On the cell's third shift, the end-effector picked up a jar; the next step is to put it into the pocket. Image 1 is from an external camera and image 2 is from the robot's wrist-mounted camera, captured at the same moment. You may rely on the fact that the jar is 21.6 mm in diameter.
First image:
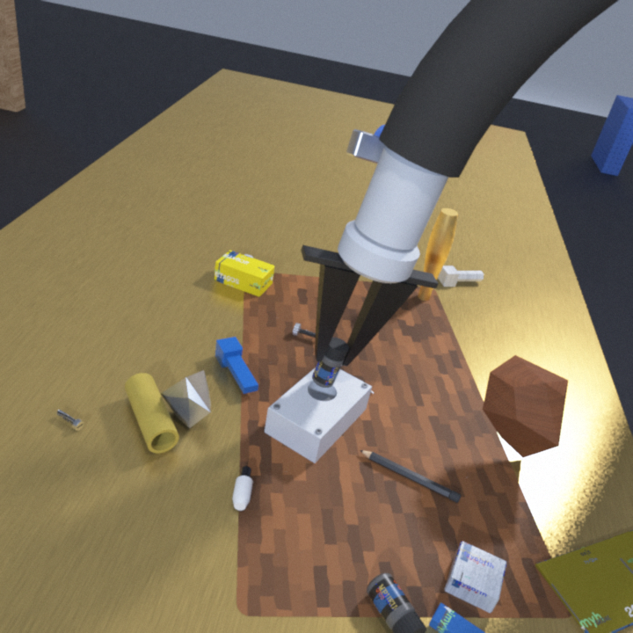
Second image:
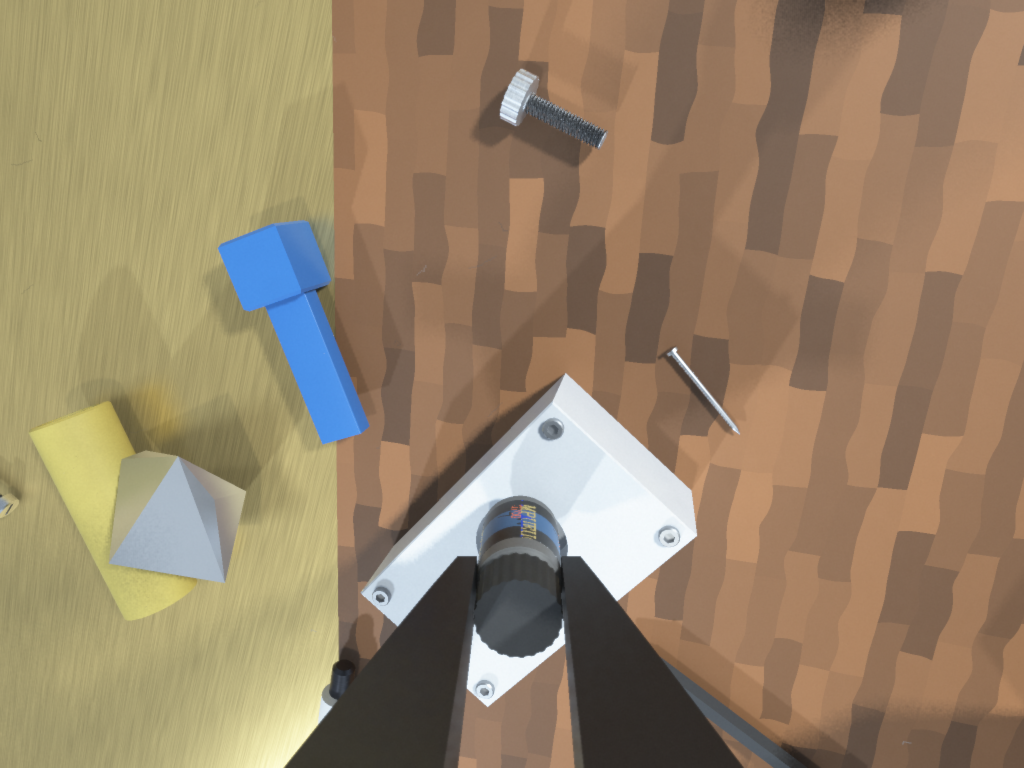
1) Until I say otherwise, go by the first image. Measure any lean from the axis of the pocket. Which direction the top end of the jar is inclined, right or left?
It is inclined to the right.

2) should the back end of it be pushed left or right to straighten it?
left

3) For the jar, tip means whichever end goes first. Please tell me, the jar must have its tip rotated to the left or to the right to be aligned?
To the right.

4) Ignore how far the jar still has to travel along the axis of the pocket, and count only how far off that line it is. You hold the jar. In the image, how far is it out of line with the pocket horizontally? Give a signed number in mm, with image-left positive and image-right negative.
+2 mm

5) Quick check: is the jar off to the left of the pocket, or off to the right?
It's off to the left.

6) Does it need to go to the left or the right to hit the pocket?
right

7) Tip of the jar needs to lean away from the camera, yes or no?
Yes

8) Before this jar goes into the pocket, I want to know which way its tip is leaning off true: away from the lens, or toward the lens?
Toward the lens

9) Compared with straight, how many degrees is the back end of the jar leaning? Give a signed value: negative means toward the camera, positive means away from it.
+4°

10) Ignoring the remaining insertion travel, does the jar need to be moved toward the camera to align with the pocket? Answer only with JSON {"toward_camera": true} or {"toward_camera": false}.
{"toward_camera": true}
